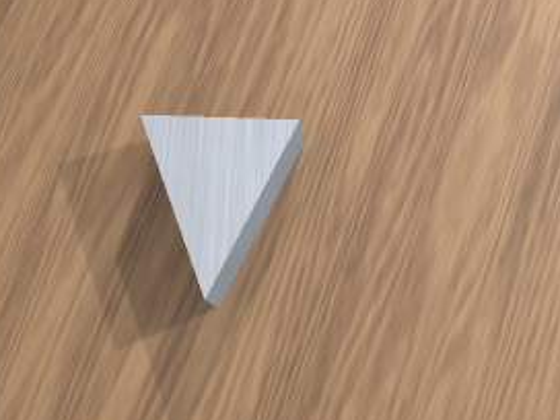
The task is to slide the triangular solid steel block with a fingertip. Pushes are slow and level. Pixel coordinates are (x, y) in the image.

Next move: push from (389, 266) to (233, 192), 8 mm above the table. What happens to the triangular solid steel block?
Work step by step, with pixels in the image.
In the image, it goes mostly left.
The center of mass is at (221, 185).
The push's line passes through the center of mass.
Pushing left, through the center of mass, slides it with almost no turn.
Answer: It slides along with almost no turn.
